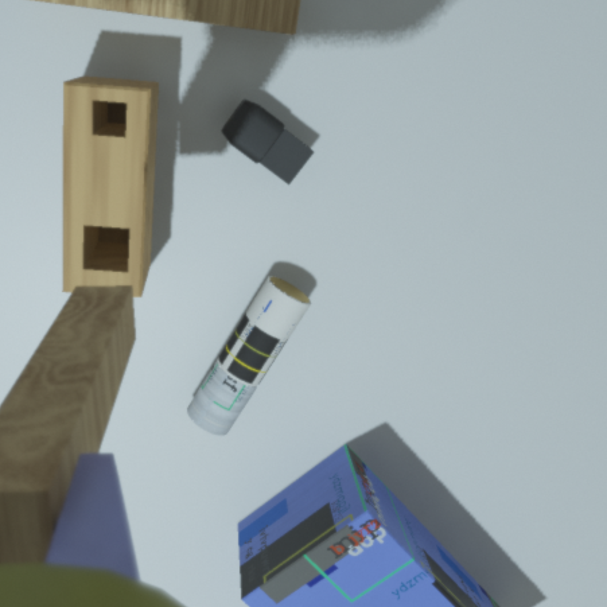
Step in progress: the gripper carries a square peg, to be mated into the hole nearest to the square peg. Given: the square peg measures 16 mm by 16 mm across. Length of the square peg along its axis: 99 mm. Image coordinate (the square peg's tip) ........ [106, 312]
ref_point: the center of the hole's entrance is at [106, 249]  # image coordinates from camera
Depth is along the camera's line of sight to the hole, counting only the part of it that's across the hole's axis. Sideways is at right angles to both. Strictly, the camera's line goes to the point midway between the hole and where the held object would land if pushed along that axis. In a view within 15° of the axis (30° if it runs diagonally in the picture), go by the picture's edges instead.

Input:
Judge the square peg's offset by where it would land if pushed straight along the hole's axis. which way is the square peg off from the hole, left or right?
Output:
right
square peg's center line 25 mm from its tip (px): [90, 347]
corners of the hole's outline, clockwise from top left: [83, 225], [129, 228], [128, 272], [82, 269]
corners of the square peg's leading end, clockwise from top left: [75, 286], [132, 285], [136, 338], [80, 339]
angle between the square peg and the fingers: 2°
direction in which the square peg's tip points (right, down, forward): [0.02, -0.34, 0.94]
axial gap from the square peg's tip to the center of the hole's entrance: 61.3 mm
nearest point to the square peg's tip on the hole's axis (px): [76, 307]
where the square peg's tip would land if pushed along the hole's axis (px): [129, 252]
